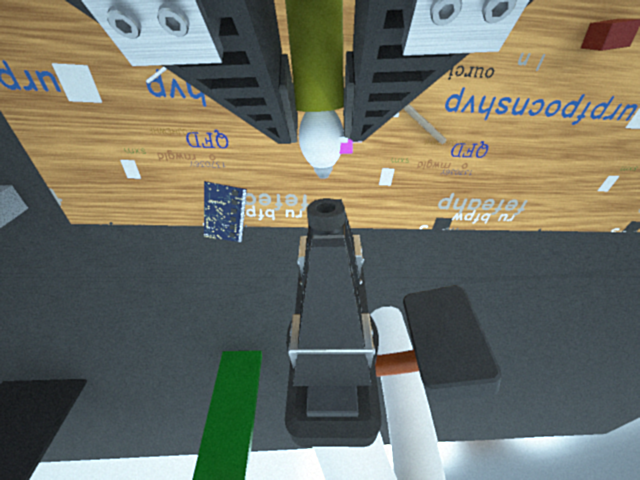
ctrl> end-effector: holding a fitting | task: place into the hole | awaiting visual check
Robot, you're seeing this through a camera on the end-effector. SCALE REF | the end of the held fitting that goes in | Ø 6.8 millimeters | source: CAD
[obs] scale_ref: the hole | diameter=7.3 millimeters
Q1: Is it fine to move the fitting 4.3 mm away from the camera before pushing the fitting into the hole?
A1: No. That move goes the wrong way. Swing the fitting's tail end 4.9° towards the camera, pivoting on its tip. Shift the fitting 4.3 mm towards the camera. Then guide it straight in.
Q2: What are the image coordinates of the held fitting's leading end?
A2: (323, 177)
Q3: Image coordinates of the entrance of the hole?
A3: (325, 207)
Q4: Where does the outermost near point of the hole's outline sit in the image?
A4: (325, 212)
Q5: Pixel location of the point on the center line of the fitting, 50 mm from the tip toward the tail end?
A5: (314, 2)
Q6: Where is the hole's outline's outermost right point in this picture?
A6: (335, 206)
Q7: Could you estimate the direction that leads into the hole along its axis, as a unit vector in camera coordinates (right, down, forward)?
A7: [0.04, 0.79, 0.61]
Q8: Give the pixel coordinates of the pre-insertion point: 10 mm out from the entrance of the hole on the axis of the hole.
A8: (324, 183)
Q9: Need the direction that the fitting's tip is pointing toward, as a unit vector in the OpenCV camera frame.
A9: [0.05, 0.84, 0.54]
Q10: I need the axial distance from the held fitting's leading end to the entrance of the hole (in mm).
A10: 10.5 mm
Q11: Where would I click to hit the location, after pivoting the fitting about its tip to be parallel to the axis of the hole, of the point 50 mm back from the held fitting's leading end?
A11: (316, 0)
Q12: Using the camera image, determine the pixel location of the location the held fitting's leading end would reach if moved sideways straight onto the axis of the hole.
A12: (324, 182)
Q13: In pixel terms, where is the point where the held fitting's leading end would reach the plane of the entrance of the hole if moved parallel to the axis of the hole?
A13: (324, 201)
